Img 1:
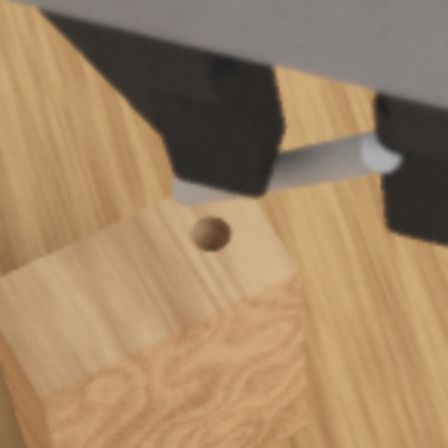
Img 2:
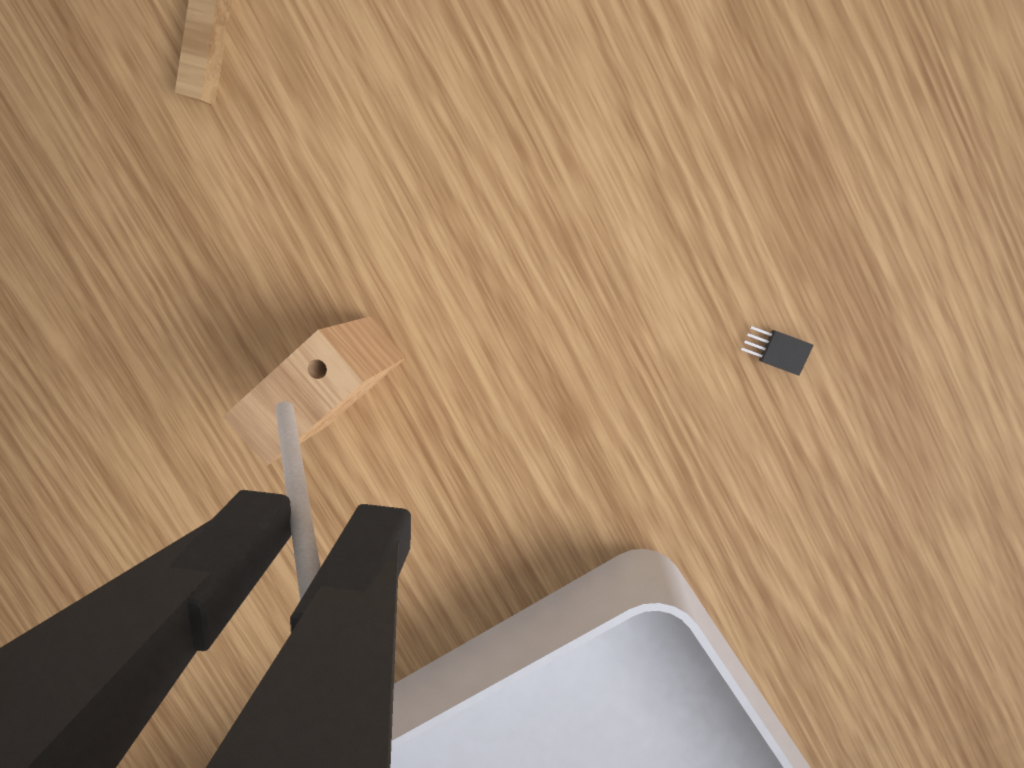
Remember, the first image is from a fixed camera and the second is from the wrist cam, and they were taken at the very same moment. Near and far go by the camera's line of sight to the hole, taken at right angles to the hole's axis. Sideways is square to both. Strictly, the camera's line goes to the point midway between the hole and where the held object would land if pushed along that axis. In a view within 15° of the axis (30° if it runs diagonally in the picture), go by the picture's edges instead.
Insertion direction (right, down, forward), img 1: [-0.03, 0.40, 0.92]
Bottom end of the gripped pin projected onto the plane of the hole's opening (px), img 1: (198, 274)
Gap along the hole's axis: 21 mm

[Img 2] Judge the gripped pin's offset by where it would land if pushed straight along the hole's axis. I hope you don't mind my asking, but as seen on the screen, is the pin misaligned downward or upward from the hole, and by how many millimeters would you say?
Downward, 6 mm
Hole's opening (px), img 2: (317, 369)
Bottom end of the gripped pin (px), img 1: (187, 190)

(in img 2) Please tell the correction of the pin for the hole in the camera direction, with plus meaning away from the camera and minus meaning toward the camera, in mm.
-3 mm

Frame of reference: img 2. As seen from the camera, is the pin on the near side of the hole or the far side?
far
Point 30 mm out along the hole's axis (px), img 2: (268, 389)
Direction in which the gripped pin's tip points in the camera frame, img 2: [-0.36, -0.52, 0.78]
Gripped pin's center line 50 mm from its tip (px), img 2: (306, 552)
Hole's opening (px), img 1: (211, 234)

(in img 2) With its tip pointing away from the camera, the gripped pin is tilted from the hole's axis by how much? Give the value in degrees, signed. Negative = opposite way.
16.2

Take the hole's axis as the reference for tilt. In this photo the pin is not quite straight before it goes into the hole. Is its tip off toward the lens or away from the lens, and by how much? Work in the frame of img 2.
Away from the lens, 16.2°

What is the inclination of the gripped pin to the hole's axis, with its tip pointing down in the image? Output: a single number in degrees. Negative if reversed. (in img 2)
-31.0

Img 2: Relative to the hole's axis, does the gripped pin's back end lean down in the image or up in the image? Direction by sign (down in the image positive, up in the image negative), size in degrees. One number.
31.0
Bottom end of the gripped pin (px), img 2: (284, 408)
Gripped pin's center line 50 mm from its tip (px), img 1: (319, 163)
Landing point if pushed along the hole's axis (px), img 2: (317, 391)

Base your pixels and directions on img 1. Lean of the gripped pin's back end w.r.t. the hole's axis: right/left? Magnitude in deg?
Right, 16.9 degrees
